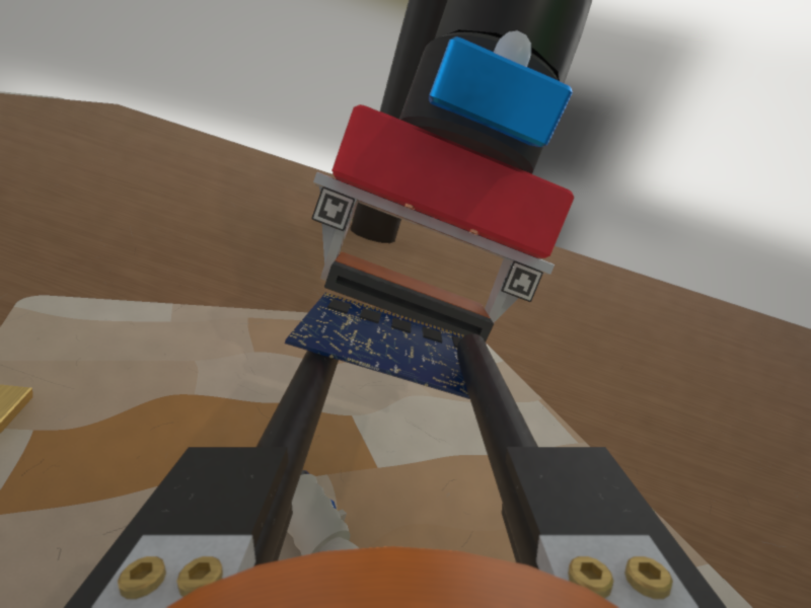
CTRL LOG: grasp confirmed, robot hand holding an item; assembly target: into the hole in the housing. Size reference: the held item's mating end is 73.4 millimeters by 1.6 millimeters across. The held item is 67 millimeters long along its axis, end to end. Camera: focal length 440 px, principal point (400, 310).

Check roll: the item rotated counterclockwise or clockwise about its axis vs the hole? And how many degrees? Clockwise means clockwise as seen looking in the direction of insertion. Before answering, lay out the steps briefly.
Across its leading end, its midline runs from (328, 294) to (470, 338)
Matched to the hole, that would run from (329, 290) to (469, 342)
So it's rolled about 4° counterclockwise
So: 4 degrees counterclockwise
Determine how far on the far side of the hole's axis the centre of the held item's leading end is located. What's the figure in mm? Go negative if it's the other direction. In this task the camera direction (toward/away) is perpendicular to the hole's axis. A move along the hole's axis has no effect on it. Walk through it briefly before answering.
Leading end at (400, 316), hole at (410, 305)
Gap along the axis ≈ 8.6 mm
Pushed straight in, it lands at (400, 311)
Its miss has a component of 5.1 px to the far side
Scale that way ≈ 1.96 px/mm
Offset = 5.1 / 1.96 = 2.6 mm
So: 2.6
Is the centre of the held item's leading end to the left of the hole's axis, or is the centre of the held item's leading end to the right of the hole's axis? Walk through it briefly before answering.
Leading end at (400, 316), hole at (410, 305)
Gap along the axis ≈ 8.6 mm
Pushed straight in, it lands at (400, 311)
Its miss has a component of 10.3 px left
Scale that way ≈ 2.04 px/mm
Offset = 10.3 / 2.04 = 5.0 mm
So: Left
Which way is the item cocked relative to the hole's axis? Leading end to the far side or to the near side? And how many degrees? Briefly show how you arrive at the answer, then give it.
Leading end at (400, 316)
50 mm back along its center line: (396, 355)
If it were straight, that would be at (400, 359)
The difference has a component of 3.8 px to the near side
At about 2.55 px/mm, that's 3.8 / 2.55 = 1.5 mm
Its tail end leans asin(1.5 / 50) = 2° that way, so its leading end points to the far side
So: 2 degrees to the far side
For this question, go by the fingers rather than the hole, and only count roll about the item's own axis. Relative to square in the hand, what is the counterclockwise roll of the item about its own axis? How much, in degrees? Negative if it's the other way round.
-17
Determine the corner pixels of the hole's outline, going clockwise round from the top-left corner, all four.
(337, 275), (482, 328), (479, 335), (335, 282)
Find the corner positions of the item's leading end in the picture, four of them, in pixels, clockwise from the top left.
(328, 293), (471, 337), (470, 340), (327, 296)
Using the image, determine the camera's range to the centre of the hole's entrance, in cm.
21.5 cm
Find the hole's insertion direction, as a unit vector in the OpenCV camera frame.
[0.00, -0.29, 0.96]
